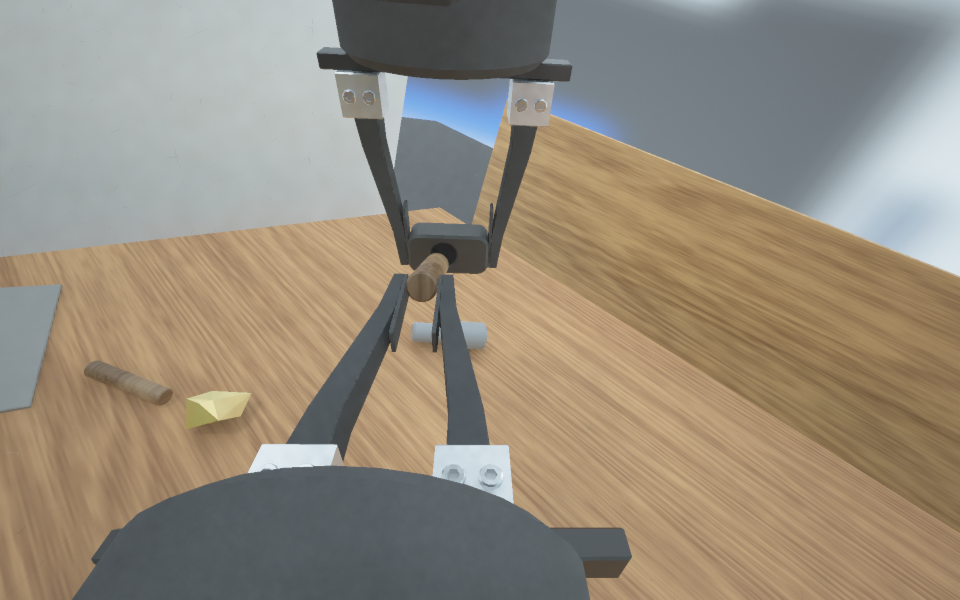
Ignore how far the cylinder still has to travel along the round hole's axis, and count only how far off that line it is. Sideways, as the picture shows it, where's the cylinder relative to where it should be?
Too far left

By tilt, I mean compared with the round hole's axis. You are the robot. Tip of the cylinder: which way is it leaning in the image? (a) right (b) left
a

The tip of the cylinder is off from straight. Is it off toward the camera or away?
away
